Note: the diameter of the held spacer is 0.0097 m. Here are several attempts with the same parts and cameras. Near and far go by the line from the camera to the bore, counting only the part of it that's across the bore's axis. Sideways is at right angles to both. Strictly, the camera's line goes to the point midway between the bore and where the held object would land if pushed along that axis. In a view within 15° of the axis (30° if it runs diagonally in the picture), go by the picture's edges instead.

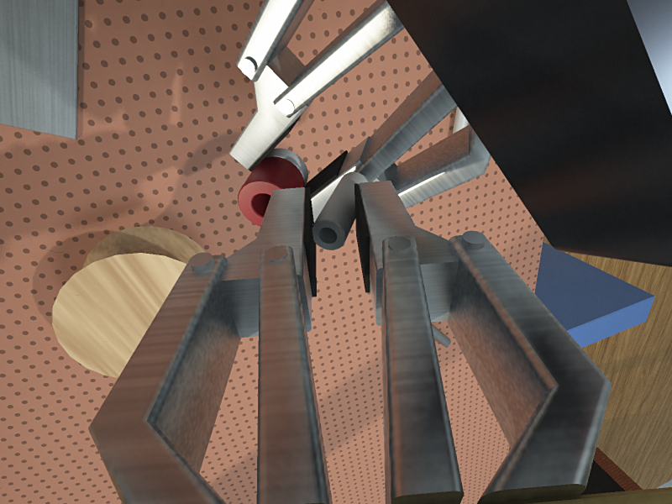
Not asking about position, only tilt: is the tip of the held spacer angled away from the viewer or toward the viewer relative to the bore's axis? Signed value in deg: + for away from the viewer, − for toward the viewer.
2
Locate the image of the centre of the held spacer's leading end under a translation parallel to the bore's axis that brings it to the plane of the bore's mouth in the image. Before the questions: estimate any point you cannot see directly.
(354, 184)

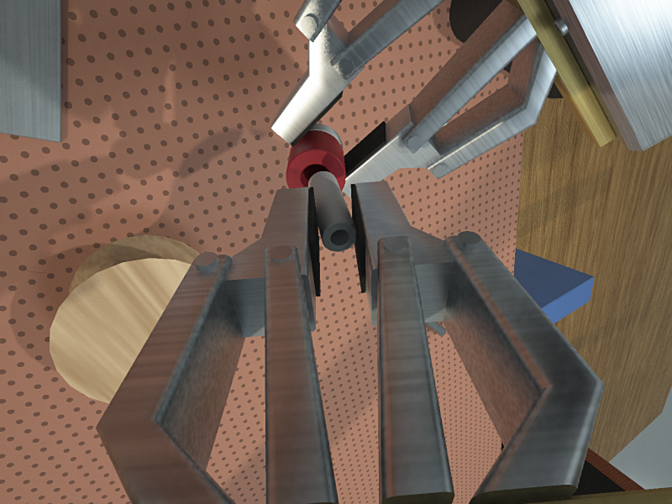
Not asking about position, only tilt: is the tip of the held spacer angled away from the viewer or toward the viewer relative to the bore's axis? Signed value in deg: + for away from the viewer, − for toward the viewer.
1
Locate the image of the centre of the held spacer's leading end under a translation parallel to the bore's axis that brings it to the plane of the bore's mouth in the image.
(322, 174)

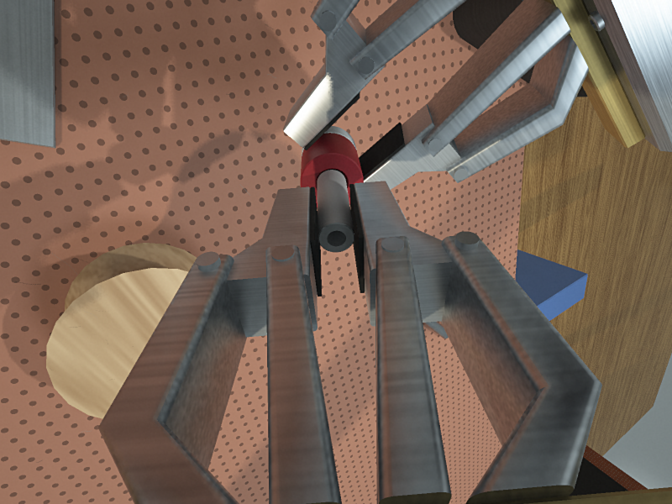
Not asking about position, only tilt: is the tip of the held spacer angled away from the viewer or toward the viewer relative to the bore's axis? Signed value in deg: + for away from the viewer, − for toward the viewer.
0
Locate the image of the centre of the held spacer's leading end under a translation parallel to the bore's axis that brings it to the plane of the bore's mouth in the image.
(331, 183)

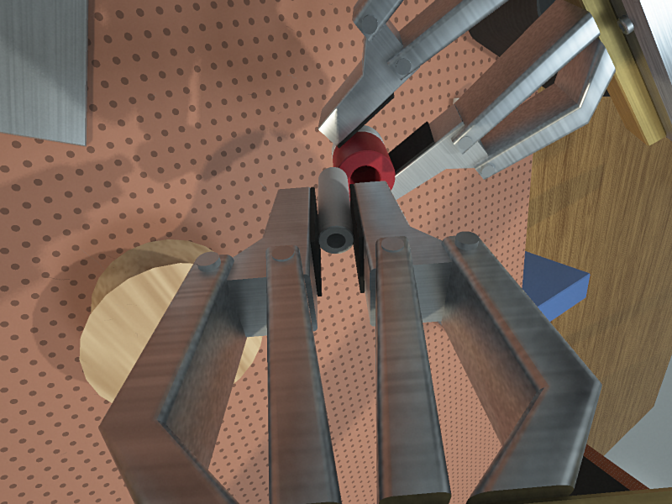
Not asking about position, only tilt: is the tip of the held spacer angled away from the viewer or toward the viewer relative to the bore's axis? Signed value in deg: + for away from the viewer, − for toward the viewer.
-3
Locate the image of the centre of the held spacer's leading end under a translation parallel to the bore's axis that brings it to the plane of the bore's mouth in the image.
(332, 173)

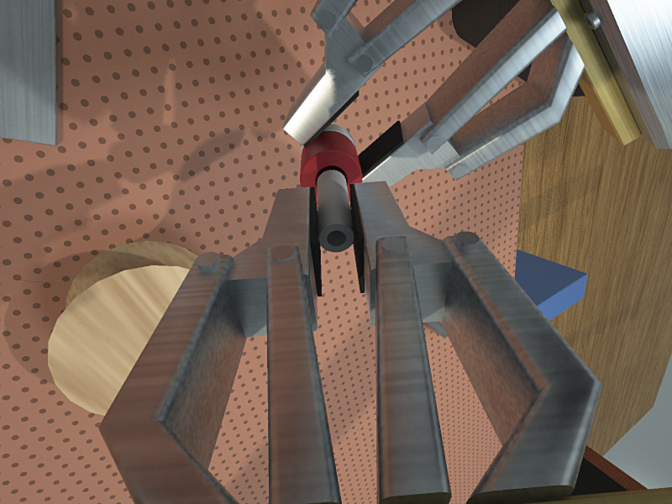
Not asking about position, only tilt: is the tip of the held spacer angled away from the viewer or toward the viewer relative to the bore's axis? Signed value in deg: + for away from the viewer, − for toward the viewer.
0
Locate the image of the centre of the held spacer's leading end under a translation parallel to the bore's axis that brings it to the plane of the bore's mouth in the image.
(331, 181)

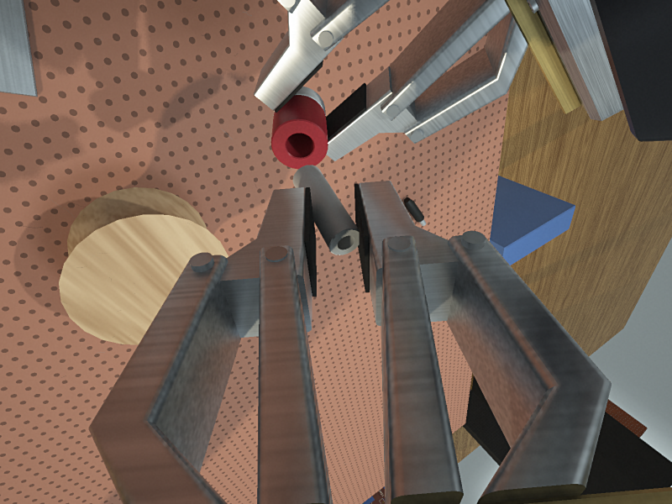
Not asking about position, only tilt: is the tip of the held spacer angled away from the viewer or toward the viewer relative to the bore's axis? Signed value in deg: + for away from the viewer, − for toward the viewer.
3
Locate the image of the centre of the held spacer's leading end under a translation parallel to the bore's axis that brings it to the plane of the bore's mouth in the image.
(306, 137)

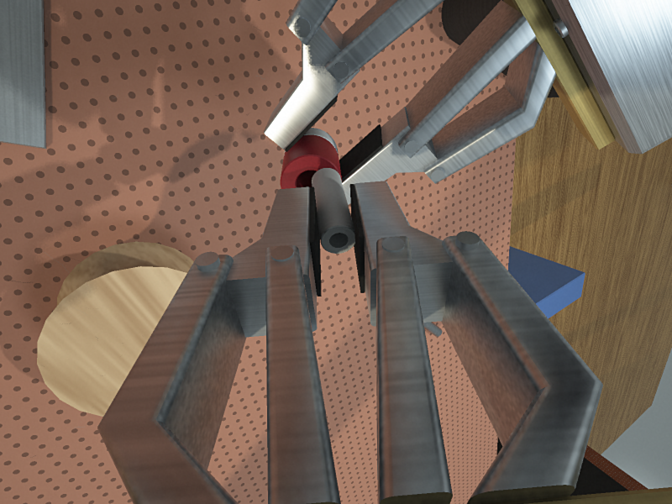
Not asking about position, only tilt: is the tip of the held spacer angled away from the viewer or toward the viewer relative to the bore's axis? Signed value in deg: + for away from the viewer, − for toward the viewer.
-3
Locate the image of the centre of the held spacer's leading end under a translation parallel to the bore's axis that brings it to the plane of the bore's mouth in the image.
(326, 176)

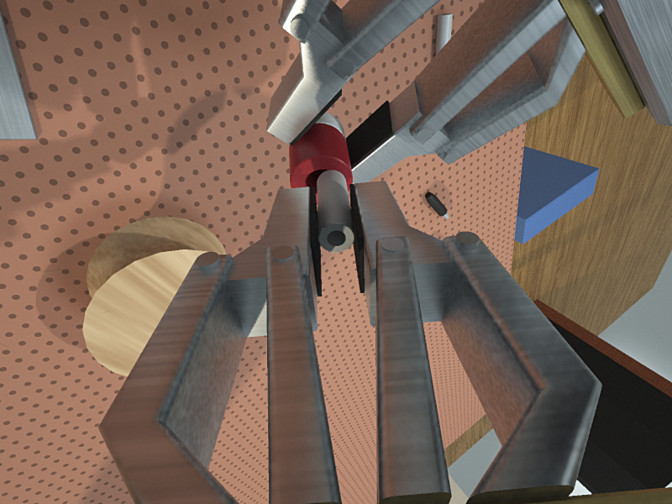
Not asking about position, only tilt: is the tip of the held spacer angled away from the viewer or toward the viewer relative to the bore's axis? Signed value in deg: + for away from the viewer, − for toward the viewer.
14
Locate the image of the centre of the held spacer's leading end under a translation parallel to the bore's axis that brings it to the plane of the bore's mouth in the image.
(331, 180)
